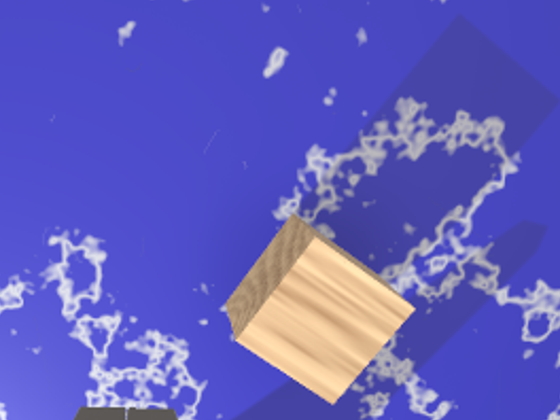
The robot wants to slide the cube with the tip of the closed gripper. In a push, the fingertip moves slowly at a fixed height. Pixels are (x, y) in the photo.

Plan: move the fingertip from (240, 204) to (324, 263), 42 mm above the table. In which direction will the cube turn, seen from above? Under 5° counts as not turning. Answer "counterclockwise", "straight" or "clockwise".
clockwise
